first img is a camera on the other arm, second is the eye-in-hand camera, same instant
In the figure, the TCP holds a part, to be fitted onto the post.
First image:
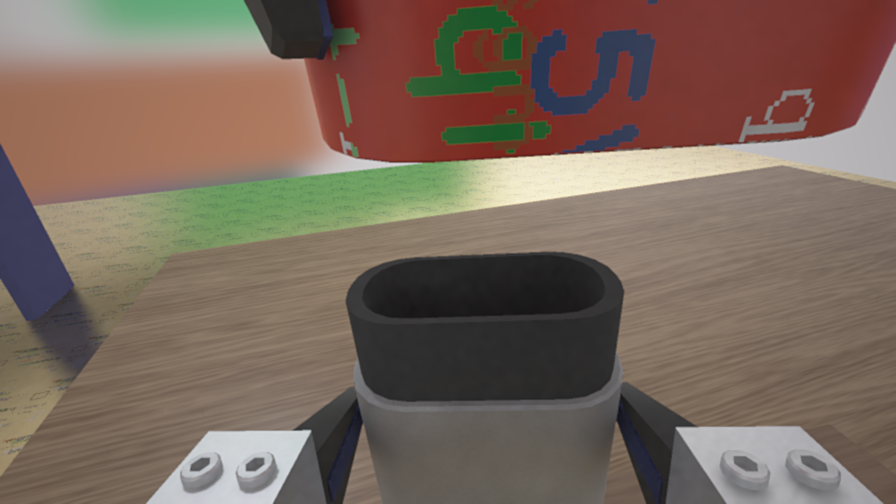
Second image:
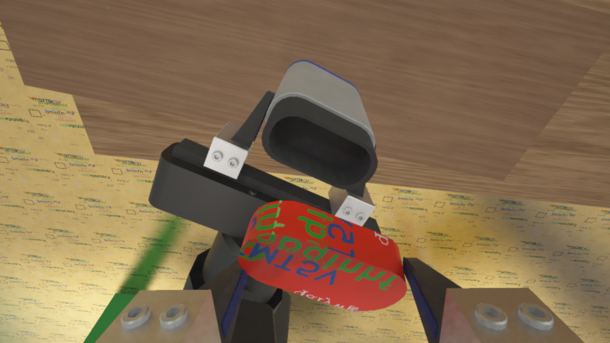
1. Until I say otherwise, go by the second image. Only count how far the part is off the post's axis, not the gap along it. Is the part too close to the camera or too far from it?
Too far
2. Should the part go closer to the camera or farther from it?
Closer
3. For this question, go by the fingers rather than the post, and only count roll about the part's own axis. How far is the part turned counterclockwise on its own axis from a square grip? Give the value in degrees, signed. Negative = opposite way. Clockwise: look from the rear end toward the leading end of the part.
-28
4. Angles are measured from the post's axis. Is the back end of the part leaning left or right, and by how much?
Left, 3°
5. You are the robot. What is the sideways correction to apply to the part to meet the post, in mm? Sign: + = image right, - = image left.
-1.9 mm
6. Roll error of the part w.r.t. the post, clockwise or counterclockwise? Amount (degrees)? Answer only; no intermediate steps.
1° counterclockwise
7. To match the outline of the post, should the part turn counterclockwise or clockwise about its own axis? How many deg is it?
1° clockwise
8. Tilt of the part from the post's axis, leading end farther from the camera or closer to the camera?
Closer
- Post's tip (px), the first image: (480, 283)
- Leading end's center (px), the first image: (564, 113)
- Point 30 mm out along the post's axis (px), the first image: (473, 116)
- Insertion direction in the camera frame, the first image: [0.07, 0.90, 0.43]
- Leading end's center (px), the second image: (325, 242)
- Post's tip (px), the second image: (320, 153)
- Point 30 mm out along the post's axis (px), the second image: (319, 198)
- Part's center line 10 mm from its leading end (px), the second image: (323, 268)
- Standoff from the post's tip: 31.5 mm
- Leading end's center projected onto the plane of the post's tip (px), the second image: (324, 189)
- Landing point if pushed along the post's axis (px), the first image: (553, 333)
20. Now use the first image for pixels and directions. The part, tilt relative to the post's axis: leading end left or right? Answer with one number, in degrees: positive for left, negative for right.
1
